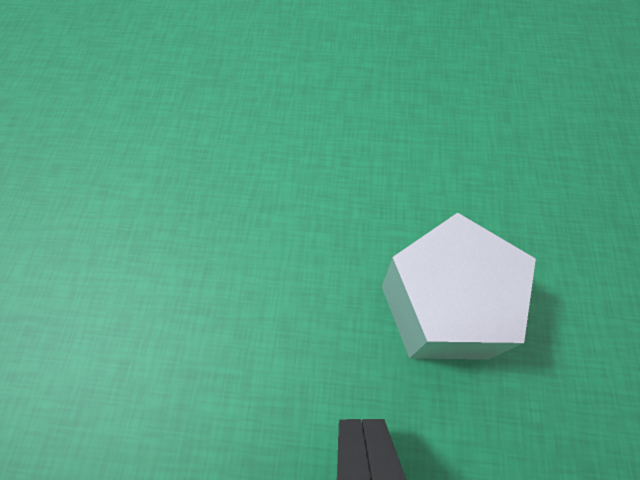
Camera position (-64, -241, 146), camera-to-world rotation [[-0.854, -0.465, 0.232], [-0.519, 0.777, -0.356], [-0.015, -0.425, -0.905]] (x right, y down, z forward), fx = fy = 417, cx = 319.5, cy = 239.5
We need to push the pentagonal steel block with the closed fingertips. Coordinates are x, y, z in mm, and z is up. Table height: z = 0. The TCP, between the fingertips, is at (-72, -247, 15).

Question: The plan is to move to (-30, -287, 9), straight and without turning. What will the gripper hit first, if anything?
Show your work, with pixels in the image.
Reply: Path of the gripper's tip: (361, 435) to (311, 260)
Height above the table: 15 mm to 9 mm
Nothing is in the way.
Answer: Nothing

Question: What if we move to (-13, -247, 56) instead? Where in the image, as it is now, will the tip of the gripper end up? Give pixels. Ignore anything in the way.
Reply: (149, 287)

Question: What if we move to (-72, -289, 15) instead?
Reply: (425, 311)
